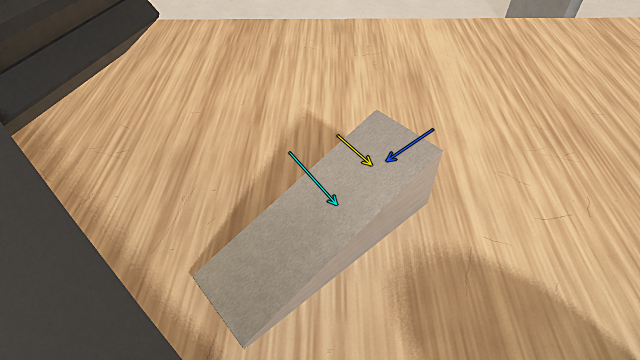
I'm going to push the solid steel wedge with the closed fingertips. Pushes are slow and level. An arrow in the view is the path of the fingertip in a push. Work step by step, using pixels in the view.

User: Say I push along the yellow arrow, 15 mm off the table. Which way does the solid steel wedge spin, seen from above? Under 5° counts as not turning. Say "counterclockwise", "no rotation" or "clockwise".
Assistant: Center of mass: (344, 204)
Path: (337, 135) to (371, 164)
Looking along the push, its line passes 26 mm left of the center of mass.
Pushing on the left turns it clockwise.
Answer: clockwise
